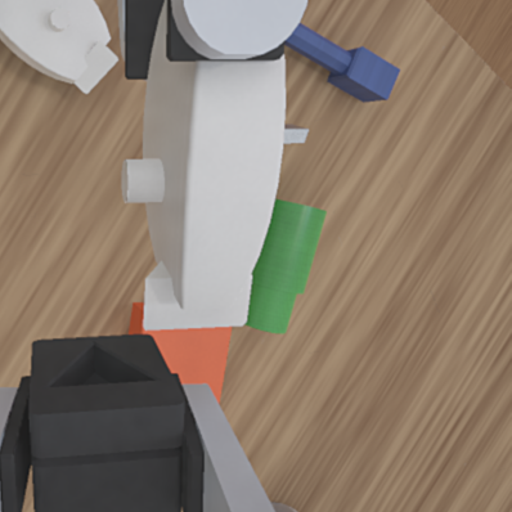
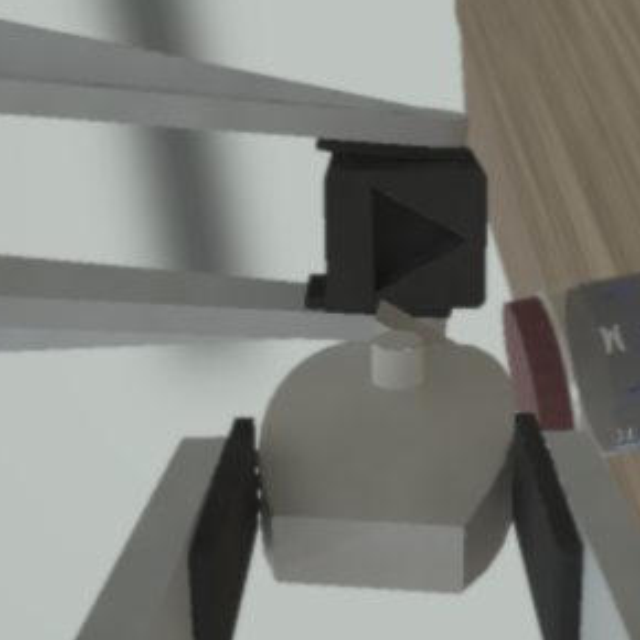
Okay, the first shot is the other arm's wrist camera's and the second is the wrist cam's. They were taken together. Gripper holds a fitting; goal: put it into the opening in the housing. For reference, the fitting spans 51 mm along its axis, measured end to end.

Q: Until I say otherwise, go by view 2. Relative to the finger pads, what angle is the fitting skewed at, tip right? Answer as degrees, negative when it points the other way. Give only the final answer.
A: 7.3
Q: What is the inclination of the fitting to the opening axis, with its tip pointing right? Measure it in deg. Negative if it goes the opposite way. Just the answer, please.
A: 7.3
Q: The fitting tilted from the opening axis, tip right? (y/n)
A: yes
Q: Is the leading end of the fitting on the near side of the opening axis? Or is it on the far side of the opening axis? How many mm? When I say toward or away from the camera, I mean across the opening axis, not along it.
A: far side, 15.2 mm
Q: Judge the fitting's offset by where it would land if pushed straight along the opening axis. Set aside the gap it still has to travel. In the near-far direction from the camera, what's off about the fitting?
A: It's too far from the camera.
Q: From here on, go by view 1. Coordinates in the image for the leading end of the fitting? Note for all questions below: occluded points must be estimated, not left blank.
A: (187, 314)
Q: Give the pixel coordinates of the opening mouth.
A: (99, 367)
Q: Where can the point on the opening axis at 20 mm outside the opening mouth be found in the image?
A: (97, 253)
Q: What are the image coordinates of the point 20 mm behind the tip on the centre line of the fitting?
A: (196, 200)
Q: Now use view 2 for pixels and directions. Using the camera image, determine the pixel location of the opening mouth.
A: (406, 241)
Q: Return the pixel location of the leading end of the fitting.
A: (413, 350)
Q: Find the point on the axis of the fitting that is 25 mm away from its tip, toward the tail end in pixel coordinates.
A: (396, 427)
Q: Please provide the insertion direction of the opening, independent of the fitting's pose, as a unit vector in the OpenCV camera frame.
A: [-0.02, -0.22, 0.97]
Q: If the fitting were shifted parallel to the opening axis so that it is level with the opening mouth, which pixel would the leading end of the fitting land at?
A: (412, 330)
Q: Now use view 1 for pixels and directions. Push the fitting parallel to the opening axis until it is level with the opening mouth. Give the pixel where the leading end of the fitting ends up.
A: (185, 360)
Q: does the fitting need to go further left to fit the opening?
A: yes
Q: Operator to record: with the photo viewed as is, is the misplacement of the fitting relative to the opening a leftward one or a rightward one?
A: Rightward
